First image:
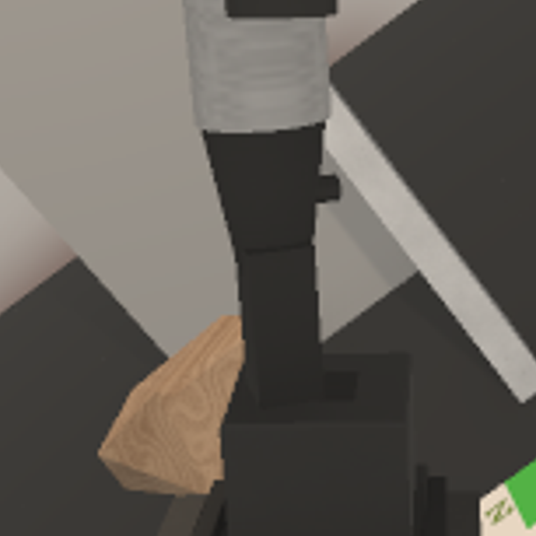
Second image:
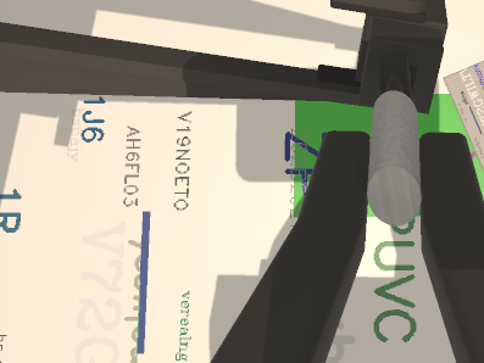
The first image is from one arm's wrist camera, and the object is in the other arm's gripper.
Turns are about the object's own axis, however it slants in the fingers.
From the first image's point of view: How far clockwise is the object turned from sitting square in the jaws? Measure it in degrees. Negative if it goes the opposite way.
-9.3
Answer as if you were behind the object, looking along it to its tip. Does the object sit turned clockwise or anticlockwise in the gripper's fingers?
Anticlockwise
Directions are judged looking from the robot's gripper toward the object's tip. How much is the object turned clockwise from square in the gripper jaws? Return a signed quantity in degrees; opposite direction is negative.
-9.3
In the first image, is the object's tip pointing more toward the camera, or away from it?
Away
